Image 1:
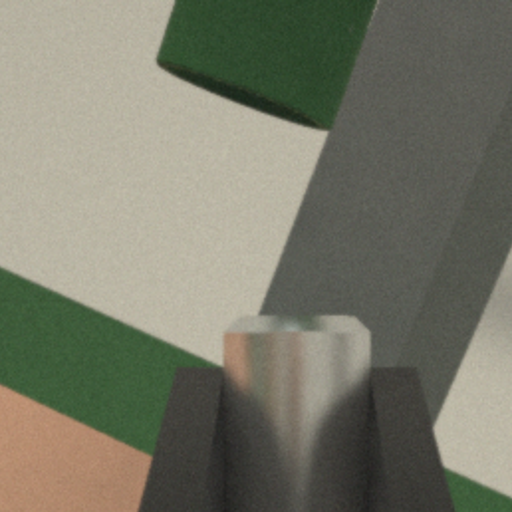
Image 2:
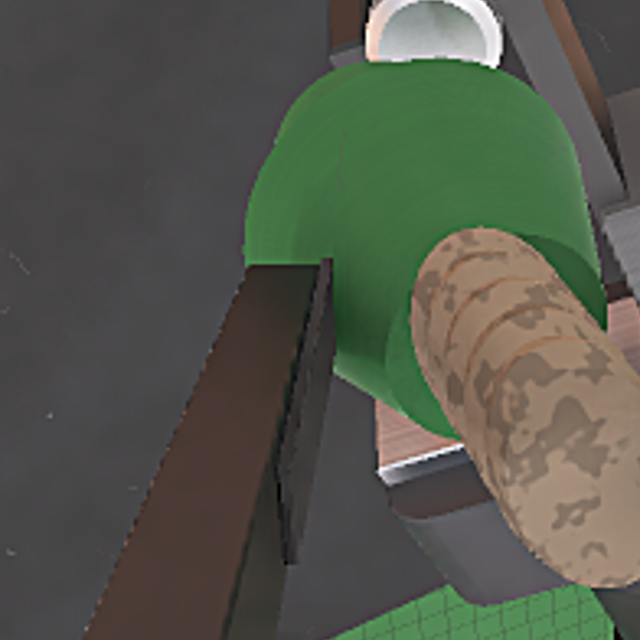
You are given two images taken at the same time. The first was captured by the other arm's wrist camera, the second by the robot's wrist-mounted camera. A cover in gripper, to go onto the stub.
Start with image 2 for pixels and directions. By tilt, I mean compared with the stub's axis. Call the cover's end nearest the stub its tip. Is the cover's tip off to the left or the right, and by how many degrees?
The left, 20°
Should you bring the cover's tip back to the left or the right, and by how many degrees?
The right, 20°
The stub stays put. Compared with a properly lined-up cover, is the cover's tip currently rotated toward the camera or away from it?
The tip is rotated 6° away from the camera.
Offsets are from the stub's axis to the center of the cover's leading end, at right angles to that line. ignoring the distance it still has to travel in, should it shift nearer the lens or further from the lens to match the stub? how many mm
nearer the lens, 2.6 mm
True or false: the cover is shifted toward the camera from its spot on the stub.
False
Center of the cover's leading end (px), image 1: (243, 98)
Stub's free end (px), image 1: (296, 316)
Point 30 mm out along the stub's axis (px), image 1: (296, 75)
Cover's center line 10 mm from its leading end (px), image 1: (270, 19)
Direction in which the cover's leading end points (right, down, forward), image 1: [-0.34, 0.92, 0.19]
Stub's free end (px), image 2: (432, 49)
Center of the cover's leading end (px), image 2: (368, 150)
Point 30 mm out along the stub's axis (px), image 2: (420, 149)
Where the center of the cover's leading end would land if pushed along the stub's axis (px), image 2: (385, 59)
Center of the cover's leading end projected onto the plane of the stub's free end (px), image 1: (244, 316)
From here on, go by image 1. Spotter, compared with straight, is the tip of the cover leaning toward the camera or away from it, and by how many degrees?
Away from the camera, 6°
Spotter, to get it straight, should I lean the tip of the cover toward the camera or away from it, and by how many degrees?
Toward the camera, 6°
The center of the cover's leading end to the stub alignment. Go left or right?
Right
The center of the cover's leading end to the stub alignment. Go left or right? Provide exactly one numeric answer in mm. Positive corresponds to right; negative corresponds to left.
6.6
